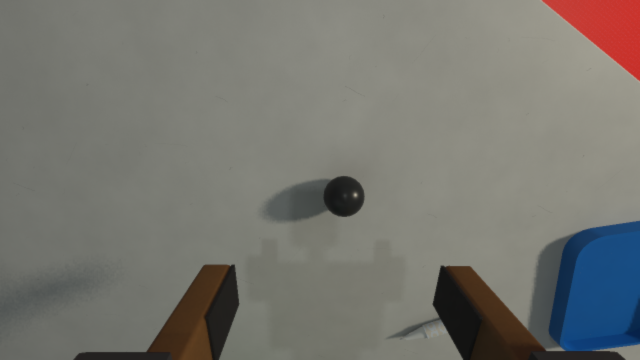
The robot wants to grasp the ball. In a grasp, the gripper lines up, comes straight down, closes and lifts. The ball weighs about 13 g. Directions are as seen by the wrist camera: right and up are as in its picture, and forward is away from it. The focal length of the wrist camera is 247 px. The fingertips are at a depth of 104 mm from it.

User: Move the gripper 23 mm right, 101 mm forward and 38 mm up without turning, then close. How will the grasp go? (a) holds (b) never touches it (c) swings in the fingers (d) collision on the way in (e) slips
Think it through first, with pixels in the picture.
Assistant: Open fingertips: [305, 187] and [406, 188]
Their height above the table: 20 mm
Way in: clear.
The fingers overlap it by 15 mm from their tips.
Width at the pads: 33 mm
Once gripped, the pads press on it about 10° from head-on.
Weight: about 13 g
Center of mass: [343, 196], 8 mm horizontally from the middle of where it's gripped
The pads can hold that.
Answer: a

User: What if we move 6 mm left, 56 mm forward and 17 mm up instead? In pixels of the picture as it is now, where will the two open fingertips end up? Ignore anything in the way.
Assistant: [257, 221] and [387, 222]

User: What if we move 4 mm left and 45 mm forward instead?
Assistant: [256, 252] and [395, 253]

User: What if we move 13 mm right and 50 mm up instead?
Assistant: [269, 164] and [467, 166]

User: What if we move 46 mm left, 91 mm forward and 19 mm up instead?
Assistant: [217, 211] and [324, 212]

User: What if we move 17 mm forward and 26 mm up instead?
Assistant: [249, 216] and [419, 217]

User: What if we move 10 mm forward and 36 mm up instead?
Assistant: [245, 197] and [426, 199]
